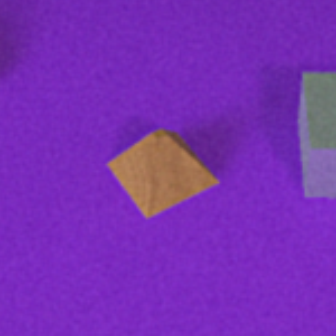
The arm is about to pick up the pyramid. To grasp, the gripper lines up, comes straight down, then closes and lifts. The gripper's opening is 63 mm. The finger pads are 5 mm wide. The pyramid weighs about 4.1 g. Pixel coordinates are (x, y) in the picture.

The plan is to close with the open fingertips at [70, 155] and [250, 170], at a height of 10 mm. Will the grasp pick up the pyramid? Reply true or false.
false
